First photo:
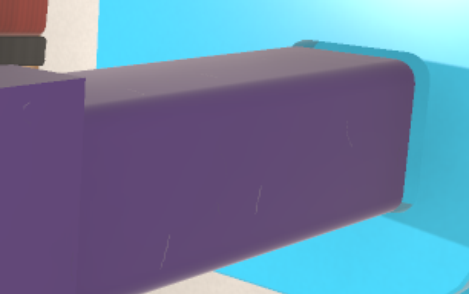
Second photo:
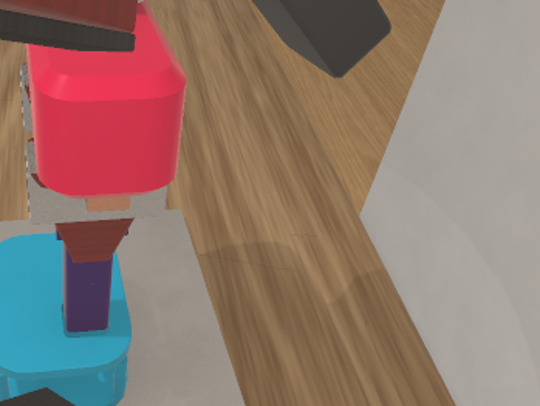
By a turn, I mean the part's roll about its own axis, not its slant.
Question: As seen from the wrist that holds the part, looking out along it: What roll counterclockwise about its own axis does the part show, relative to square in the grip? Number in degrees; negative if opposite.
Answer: 0
